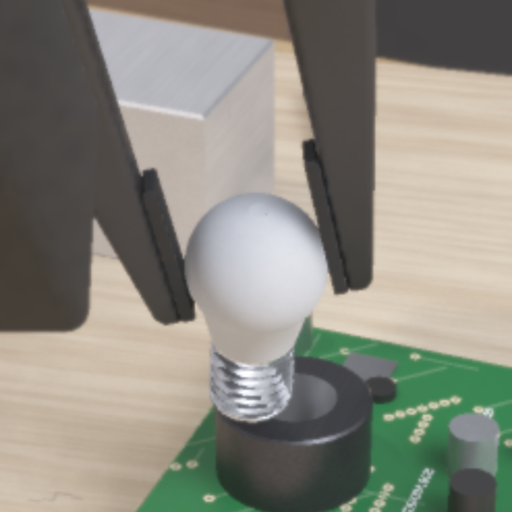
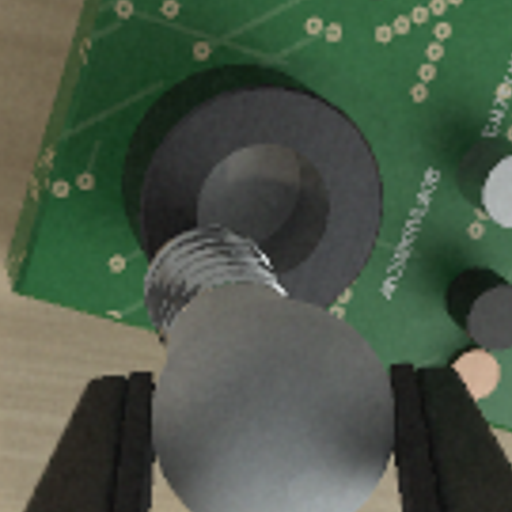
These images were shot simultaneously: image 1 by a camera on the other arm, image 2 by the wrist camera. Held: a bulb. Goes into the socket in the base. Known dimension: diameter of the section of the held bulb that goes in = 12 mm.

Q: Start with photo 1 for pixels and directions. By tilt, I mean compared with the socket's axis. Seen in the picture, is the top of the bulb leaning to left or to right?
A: right
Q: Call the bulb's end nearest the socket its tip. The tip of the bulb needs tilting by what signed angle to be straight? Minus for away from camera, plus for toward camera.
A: +11°
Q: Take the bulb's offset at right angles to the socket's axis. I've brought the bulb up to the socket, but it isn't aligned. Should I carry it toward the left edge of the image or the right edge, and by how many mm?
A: The right edge, 6 mm
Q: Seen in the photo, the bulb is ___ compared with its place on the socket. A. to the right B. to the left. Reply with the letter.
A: B
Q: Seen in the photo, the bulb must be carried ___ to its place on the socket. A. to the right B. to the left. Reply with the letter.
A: A
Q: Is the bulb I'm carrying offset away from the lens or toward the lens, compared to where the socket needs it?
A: It's offset toward the lens.
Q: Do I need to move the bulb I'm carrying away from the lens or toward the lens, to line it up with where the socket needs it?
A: I need to move it away from the lens.
